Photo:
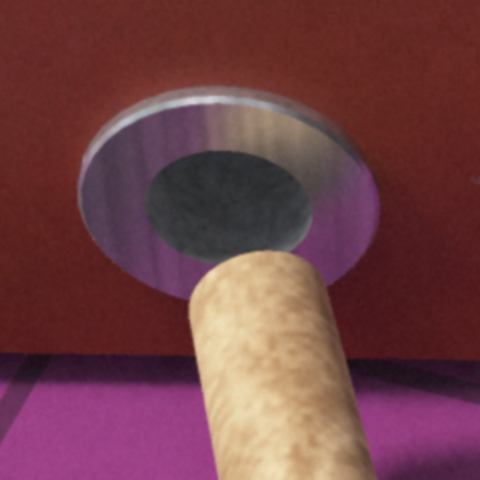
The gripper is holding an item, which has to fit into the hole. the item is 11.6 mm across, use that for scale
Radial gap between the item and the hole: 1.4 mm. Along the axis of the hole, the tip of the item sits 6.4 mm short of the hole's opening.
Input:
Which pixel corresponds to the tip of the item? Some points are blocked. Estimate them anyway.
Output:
[255, 290]

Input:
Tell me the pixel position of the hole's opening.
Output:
[228, 210]

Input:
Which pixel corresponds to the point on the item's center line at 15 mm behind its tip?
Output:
[285, 422]

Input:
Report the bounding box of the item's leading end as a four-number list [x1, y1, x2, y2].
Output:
[204, 252, 305, 328]

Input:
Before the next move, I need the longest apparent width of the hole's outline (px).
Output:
168 px

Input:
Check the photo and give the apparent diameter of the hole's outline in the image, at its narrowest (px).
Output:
115 px

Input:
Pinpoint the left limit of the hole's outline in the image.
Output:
[144, 200]

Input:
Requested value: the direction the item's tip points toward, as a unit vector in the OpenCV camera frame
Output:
[-0.23, -0.57, 0.79]

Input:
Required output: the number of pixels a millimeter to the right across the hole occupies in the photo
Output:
11.7

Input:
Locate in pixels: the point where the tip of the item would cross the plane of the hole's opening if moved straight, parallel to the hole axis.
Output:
[262, 235]

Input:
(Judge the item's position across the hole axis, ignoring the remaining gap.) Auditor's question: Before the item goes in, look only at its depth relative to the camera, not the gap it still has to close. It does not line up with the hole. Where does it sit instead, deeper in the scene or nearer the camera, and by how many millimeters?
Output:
Deeper in the scene, 2.7 mm

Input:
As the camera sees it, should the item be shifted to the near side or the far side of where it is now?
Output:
the near side

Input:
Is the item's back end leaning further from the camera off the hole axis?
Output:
No

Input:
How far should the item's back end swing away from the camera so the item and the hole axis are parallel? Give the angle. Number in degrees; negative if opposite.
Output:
+7

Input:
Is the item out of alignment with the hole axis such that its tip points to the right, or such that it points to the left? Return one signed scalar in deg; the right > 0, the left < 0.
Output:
-13
